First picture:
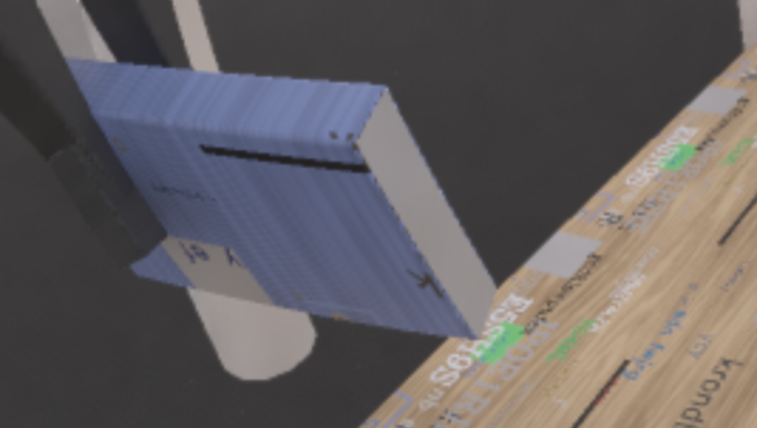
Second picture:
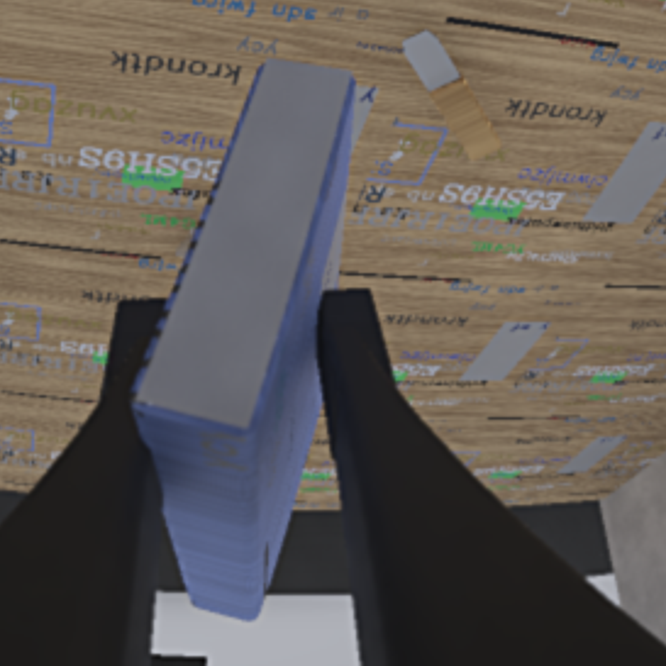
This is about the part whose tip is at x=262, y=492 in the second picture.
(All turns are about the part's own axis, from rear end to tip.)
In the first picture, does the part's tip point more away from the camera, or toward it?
Toward
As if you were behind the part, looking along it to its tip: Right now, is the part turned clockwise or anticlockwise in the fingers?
Clockwise
